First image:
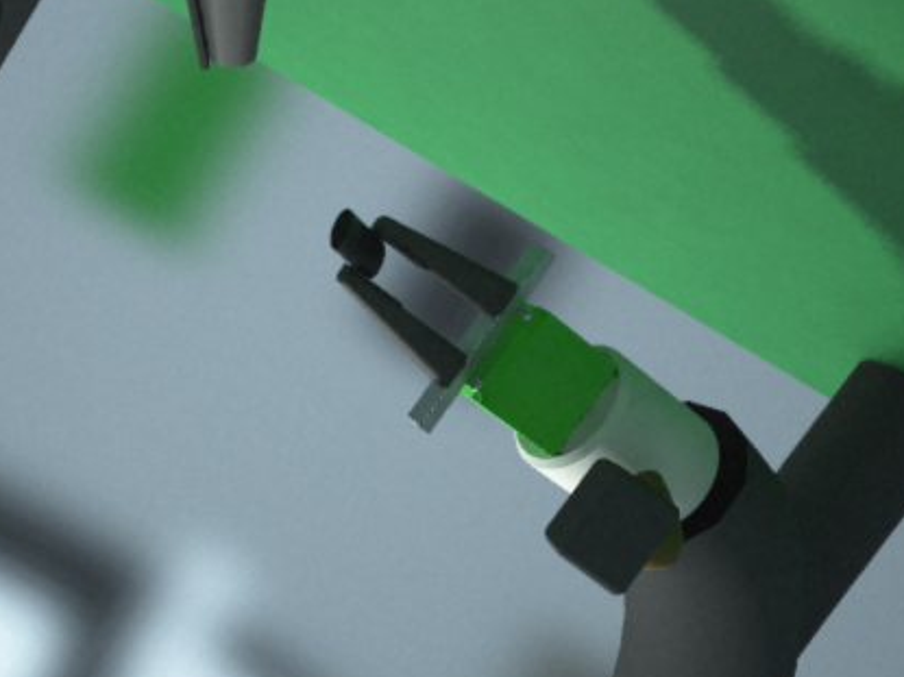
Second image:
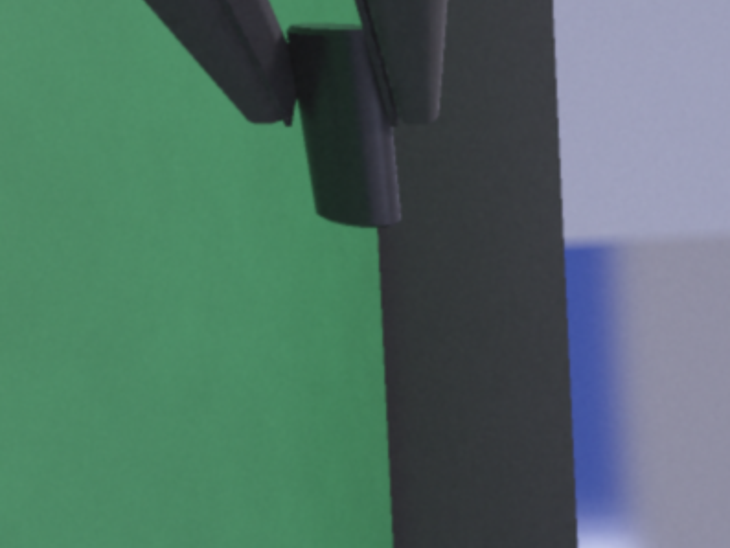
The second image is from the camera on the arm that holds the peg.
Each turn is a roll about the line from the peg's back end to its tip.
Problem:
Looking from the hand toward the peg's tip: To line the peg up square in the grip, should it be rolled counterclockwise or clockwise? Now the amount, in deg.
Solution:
Counterclockwise, 22 degrees

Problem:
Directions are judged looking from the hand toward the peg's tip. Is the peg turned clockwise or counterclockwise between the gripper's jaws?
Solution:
Clockwise

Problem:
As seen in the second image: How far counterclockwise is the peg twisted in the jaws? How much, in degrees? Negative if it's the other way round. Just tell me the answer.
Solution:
-22

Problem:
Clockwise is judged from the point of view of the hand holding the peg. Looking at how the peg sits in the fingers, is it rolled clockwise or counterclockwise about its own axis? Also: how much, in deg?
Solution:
Clockwise, 22 degrees
